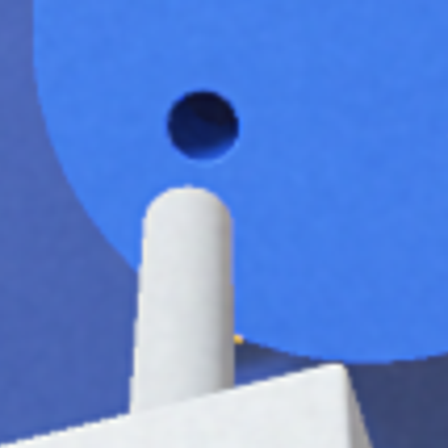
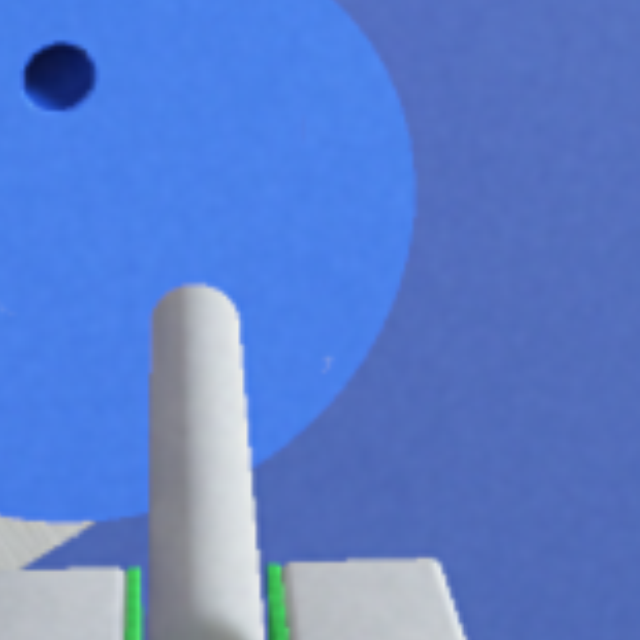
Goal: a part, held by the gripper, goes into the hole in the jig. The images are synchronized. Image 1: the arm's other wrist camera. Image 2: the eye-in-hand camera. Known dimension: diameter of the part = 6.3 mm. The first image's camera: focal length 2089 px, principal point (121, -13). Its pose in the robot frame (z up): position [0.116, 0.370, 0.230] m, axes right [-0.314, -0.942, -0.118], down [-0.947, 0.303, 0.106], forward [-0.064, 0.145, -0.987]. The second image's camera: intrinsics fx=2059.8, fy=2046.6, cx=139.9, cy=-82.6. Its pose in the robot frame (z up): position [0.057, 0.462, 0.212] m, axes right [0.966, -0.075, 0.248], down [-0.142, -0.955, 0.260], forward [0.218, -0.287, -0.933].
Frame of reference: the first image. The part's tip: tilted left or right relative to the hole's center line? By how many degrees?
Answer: left, 4.0°
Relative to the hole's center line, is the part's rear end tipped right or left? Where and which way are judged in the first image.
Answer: right
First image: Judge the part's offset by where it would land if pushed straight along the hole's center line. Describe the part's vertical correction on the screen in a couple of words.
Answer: Move it down
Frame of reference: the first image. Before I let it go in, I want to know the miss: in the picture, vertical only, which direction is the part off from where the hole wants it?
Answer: Up
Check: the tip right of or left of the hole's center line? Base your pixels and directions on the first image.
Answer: right
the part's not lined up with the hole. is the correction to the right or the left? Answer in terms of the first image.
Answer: to the left
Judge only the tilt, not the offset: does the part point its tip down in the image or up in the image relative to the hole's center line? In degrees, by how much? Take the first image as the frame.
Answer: up, 14.3°
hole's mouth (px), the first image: (203, 127)
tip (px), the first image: (188, 227)
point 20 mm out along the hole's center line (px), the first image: (184, 168)
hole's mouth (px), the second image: (58, 78)
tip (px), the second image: (194, 324)
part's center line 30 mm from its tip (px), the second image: (203, 568)
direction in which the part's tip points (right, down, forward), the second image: [0.01, -0.28, 0.96]
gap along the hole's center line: 45.4 mm
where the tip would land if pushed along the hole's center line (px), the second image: (59, 105)
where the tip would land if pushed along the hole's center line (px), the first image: (230, 120)
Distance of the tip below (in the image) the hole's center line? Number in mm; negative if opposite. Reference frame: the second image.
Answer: 2.6
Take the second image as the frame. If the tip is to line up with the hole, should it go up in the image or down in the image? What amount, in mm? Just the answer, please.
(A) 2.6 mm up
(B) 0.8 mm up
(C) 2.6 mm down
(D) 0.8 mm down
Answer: A
